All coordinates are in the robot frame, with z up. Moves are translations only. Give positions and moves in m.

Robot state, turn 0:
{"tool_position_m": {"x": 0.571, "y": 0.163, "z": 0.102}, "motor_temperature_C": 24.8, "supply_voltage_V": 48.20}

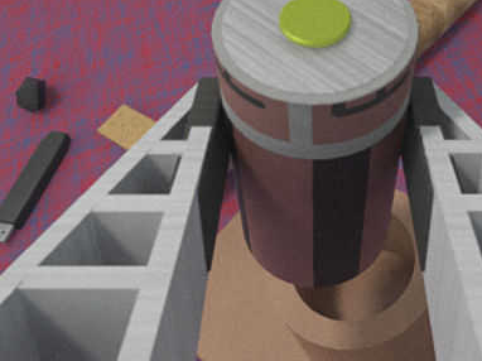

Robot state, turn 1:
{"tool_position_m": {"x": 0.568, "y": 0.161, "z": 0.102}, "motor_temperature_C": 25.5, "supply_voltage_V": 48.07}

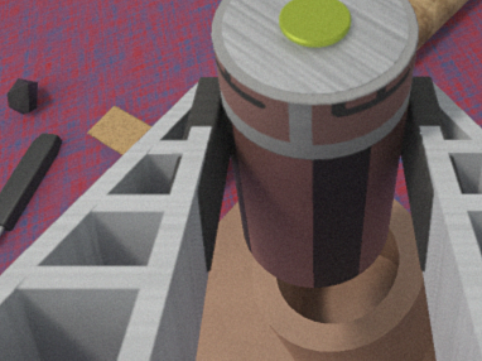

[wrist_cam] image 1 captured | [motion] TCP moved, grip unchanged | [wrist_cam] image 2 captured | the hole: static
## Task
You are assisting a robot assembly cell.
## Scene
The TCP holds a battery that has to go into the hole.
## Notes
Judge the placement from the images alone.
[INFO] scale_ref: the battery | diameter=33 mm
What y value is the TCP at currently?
0.161

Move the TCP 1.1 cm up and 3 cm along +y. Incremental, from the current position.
{"x": 0.000, "y": 0.030, "z": 0.011}

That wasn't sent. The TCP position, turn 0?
{"x": 0.571, "y": 0.163, "z": 0.102}
